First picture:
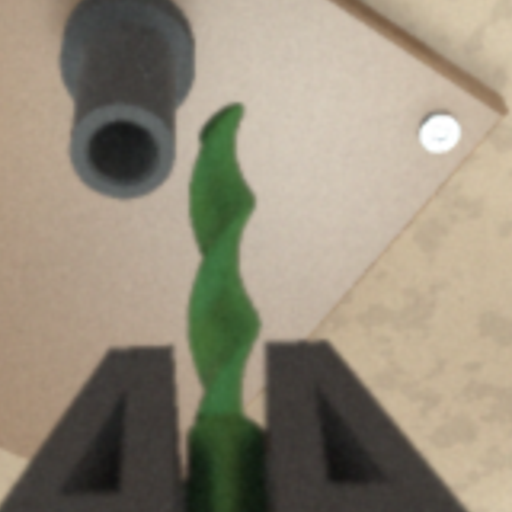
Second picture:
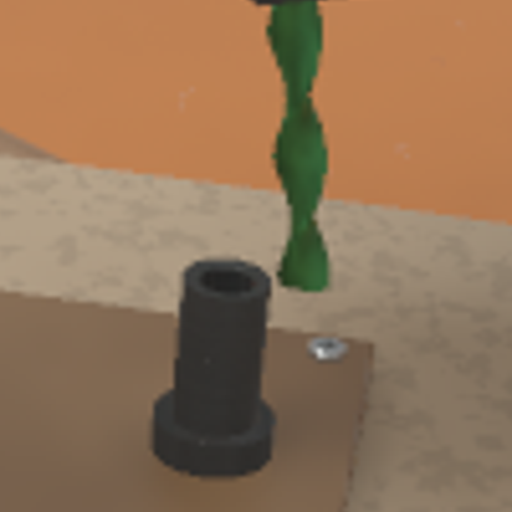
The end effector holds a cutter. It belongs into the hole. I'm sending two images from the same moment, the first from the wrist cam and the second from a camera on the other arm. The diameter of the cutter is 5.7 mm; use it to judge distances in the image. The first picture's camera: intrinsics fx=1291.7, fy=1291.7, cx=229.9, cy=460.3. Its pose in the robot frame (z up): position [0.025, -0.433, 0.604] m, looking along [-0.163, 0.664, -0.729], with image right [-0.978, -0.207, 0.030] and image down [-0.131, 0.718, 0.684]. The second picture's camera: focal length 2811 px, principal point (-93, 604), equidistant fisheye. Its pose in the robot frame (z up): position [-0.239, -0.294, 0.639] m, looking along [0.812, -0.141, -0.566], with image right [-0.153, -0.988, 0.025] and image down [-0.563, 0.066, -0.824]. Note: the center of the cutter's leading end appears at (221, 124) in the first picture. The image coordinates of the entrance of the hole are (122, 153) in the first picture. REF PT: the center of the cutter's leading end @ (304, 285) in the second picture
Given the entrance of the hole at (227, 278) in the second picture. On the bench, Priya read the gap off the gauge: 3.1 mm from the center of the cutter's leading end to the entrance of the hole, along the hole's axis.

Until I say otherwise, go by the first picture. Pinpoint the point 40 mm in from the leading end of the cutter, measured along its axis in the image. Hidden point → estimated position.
(226, 485)
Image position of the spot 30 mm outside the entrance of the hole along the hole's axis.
(109, 359)
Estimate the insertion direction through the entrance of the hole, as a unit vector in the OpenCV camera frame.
[-0.03, -0.68, 0.73]
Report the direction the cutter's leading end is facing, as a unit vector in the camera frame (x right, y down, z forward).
[-0.01, -0.77, 0.63]
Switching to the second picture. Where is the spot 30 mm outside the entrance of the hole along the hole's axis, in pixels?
(250, 22)
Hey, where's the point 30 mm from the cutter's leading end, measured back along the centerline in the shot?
(294, 27)
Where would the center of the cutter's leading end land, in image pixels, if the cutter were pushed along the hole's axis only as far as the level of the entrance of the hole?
(301, 310)
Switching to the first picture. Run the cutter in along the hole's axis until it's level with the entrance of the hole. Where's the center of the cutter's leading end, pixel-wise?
(220, 107)
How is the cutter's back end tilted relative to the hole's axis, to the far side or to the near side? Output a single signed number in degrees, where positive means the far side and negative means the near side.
+7.6
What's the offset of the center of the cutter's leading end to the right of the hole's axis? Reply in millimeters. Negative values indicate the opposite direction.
+8.8
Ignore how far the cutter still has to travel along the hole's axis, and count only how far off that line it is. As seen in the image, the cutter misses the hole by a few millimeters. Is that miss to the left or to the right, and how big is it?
To the right, 8.8 mm
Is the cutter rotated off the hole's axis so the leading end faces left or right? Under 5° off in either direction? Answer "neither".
neither
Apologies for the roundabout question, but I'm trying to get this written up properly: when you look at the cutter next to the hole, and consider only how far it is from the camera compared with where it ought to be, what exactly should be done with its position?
Move it farther from the camera
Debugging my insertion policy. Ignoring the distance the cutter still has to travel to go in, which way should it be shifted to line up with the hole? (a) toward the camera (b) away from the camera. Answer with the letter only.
b
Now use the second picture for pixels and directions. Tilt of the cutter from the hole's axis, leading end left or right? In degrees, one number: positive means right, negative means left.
+7.0
